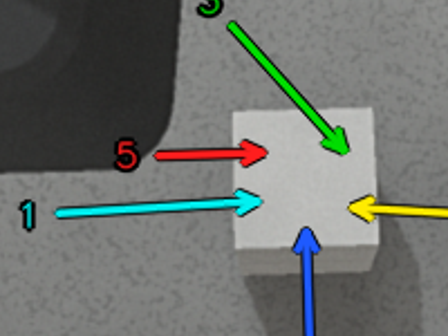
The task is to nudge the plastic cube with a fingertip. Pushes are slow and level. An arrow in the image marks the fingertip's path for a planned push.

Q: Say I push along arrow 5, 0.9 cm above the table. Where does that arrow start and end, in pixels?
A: From (158, 155) to (262, 152)

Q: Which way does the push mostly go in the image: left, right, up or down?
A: right

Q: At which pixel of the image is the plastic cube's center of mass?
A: (304, 195)

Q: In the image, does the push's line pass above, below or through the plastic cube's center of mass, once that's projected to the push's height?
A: Above it

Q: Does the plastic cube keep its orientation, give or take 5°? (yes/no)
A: no
